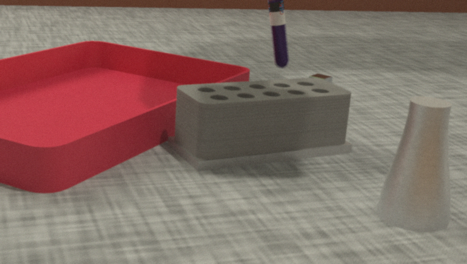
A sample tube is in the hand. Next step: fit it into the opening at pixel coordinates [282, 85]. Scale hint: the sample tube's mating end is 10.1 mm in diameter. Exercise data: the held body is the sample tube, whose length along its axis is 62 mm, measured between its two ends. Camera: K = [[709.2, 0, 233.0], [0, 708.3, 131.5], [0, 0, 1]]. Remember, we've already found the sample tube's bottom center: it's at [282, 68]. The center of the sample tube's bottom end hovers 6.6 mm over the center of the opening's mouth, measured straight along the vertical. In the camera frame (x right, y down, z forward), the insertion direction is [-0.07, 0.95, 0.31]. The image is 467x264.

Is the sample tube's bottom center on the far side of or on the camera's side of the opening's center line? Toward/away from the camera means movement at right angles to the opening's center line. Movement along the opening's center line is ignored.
Far side
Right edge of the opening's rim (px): [290, 85]
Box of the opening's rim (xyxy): [273, 82, 290, 87]
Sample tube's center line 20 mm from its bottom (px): [279, 39]
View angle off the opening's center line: 76.1°
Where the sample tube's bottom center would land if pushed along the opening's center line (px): [281, 77]
